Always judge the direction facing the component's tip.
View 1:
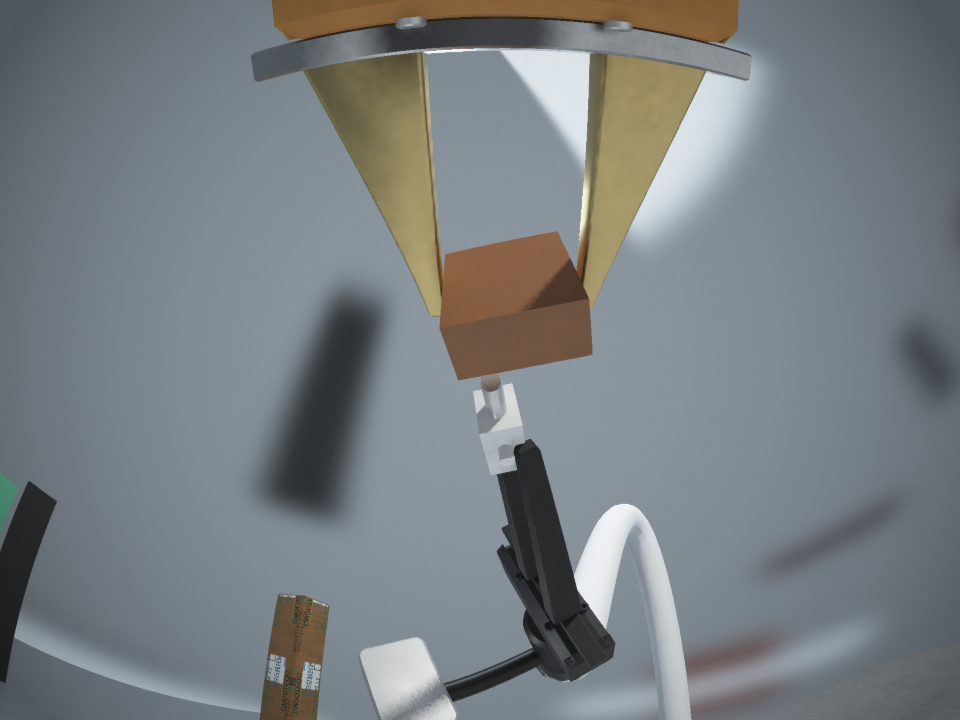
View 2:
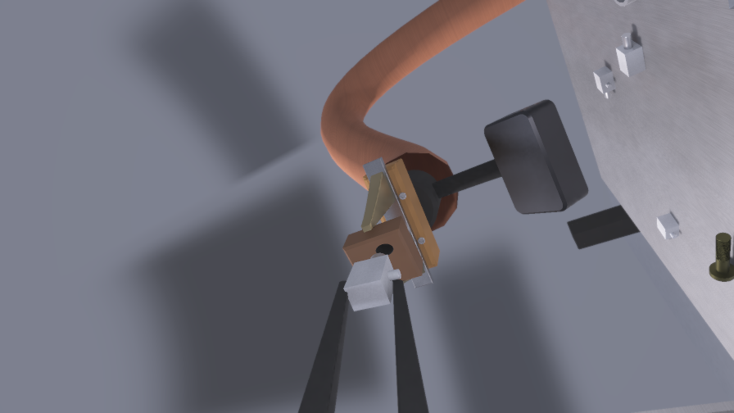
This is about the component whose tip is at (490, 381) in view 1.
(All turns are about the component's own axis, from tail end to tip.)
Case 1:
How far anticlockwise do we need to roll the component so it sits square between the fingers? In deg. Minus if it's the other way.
18
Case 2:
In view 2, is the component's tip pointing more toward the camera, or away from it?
away
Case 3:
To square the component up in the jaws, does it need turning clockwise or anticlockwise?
anticlockwise
